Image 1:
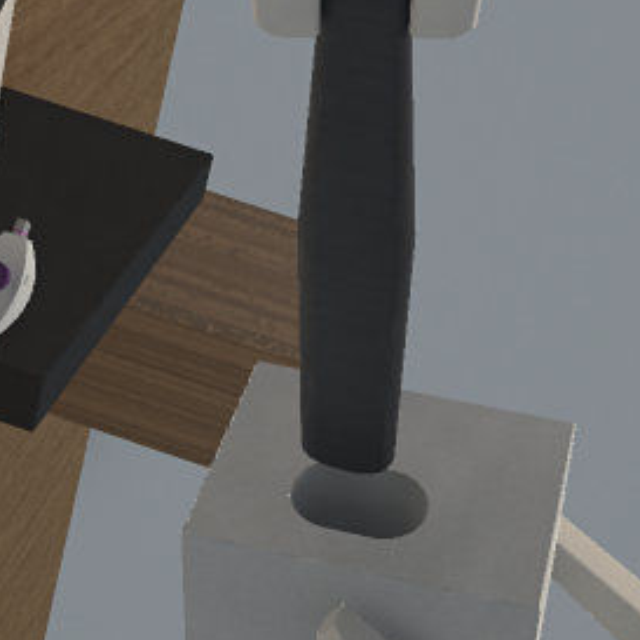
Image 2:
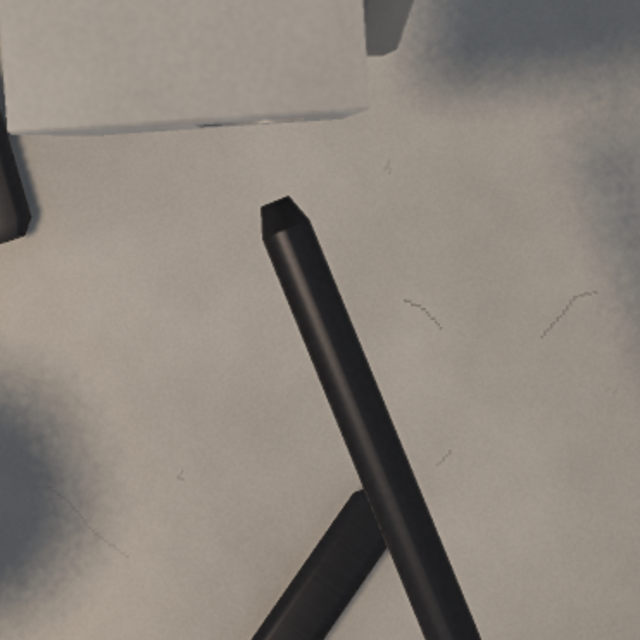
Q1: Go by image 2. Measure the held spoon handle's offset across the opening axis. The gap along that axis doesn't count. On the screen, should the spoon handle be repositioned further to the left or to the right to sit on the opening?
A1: It should be repositioned further to the left.
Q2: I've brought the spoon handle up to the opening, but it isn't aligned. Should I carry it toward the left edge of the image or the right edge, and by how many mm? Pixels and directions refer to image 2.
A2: The left edge, 3 mm
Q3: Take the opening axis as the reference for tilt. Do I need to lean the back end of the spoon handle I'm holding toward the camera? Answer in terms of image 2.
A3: No.
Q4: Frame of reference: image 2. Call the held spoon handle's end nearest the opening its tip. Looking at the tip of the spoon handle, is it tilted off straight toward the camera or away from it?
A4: Away
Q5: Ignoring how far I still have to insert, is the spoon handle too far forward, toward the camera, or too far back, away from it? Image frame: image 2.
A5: It's too far back.
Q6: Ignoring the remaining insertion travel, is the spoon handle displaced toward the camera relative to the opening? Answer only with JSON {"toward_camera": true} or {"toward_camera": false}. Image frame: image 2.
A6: {"toward_camera": false}
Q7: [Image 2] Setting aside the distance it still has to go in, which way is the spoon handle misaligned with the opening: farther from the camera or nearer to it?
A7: Farther
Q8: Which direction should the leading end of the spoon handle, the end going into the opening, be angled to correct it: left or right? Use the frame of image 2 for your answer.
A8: right
